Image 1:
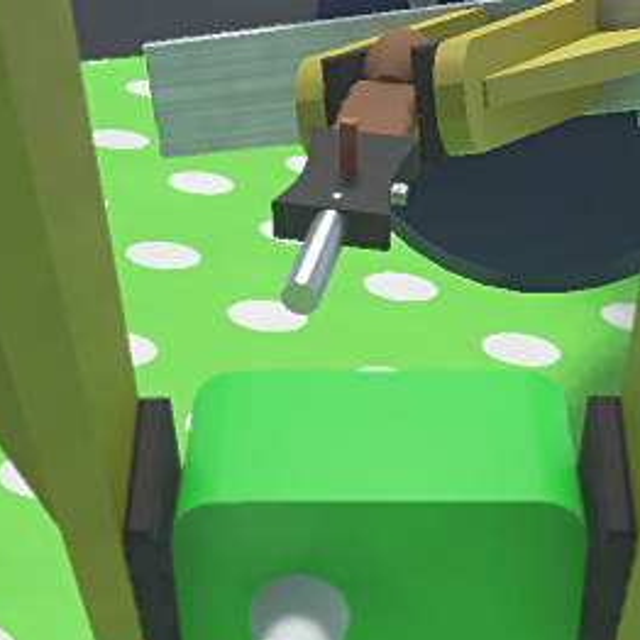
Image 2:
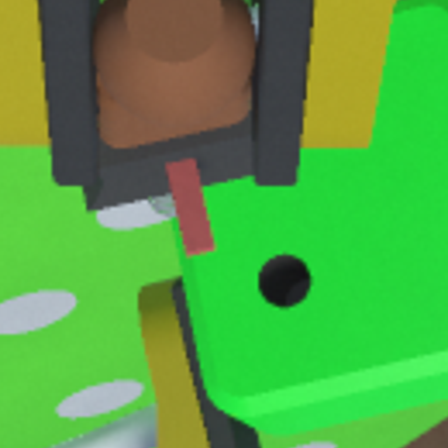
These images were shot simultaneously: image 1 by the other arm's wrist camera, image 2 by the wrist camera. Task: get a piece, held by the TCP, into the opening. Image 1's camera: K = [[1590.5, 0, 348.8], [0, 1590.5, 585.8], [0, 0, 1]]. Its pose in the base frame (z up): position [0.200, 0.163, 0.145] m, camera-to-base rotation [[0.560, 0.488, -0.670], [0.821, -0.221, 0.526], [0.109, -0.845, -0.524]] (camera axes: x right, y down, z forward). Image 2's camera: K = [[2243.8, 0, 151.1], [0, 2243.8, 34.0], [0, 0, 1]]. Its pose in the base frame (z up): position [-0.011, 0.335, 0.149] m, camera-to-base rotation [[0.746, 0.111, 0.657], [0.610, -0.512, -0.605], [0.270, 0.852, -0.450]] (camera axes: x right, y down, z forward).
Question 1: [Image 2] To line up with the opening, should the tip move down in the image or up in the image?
down
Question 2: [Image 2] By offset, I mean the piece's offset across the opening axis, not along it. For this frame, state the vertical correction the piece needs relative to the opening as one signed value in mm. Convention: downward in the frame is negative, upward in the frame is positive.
-1.5 mm
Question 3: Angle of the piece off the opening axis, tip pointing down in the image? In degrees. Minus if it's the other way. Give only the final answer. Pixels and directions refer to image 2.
-3
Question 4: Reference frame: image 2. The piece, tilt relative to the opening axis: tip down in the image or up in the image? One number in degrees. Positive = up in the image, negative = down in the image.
3
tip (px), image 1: x=299, y=299
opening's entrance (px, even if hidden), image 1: x=307, y=468
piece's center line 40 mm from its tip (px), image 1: x=390, y=89
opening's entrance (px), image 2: x=284, y=281
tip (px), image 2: x=174, y=190
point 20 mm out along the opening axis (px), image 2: x=233, y=235
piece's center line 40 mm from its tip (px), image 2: x=174, y=63
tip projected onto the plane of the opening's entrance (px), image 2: x=257, y=263
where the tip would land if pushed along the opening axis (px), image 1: x=285, y=488
